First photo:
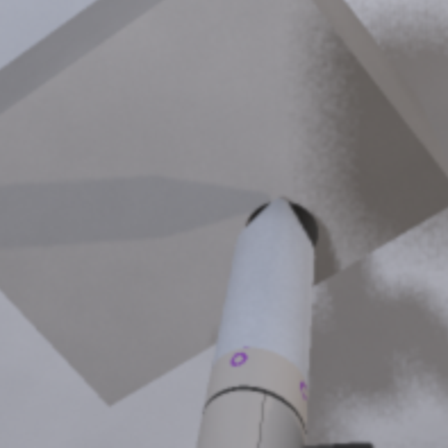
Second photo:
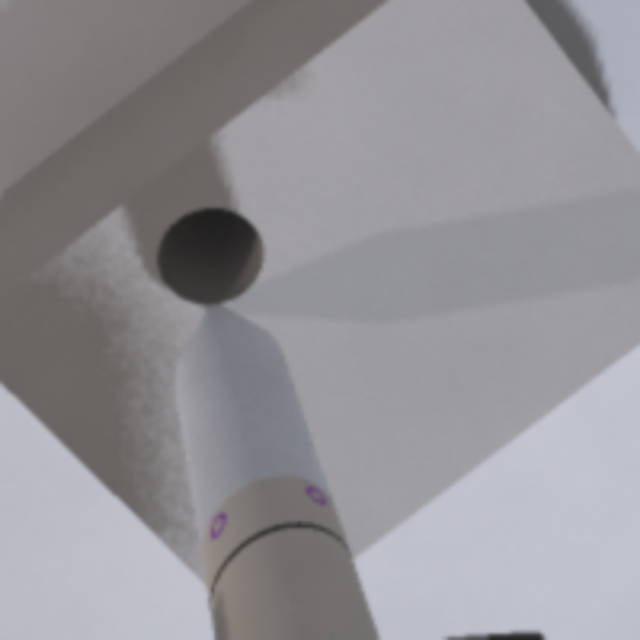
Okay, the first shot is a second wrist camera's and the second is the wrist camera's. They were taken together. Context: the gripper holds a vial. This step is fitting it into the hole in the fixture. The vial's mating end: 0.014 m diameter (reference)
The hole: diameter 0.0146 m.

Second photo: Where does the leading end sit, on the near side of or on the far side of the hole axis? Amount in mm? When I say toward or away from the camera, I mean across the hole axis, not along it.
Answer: 7.7 mm to the far side
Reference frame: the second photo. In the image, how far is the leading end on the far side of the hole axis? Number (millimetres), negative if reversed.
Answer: 7.7
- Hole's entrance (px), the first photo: (281, 233)
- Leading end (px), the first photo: (280, 206)
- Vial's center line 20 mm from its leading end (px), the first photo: (270, 284)
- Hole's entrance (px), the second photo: (210, 256)
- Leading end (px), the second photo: (216, 316)
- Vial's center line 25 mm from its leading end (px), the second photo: (246, 441)
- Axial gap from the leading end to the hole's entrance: 2.2 mm
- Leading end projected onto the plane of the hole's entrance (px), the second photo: (215, 306)
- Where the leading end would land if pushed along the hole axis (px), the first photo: (279, 199)
